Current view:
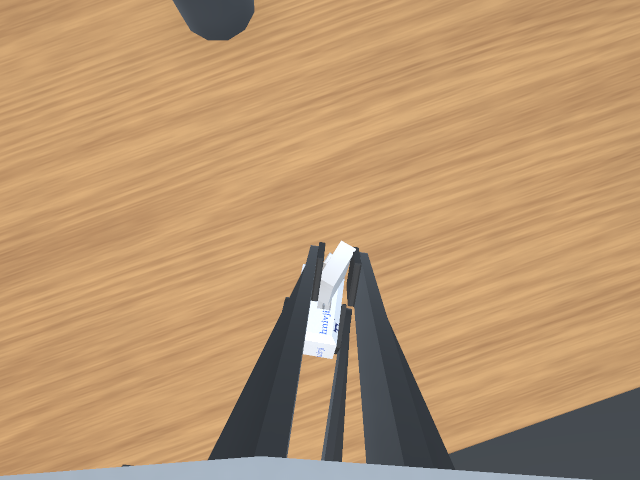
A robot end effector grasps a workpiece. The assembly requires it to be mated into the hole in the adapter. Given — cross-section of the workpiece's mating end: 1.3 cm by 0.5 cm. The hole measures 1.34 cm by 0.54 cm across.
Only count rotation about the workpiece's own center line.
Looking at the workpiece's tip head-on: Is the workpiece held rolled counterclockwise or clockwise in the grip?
Counterclockwise
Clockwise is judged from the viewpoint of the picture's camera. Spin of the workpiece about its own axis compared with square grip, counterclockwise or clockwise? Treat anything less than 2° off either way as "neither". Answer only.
Clockwise
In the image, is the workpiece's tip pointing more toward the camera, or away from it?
Away
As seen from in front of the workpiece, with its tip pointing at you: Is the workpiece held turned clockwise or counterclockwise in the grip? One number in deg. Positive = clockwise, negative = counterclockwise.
-23
